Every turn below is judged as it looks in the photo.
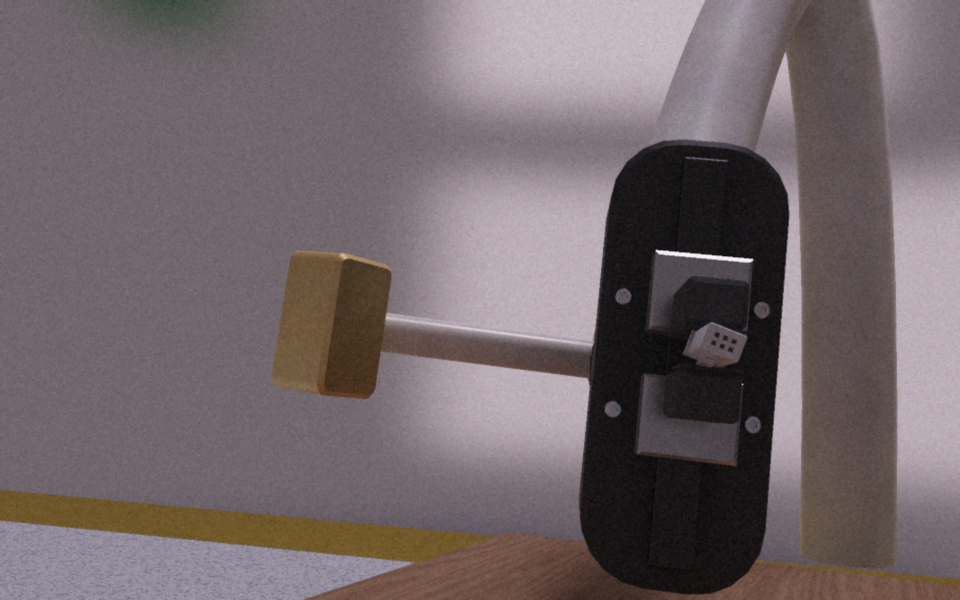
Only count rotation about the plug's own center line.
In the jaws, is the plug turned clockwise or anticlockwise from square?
clockwise
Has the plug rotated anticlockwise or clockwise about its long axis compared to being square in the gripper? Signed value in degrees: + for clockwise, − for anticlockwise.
+16.6
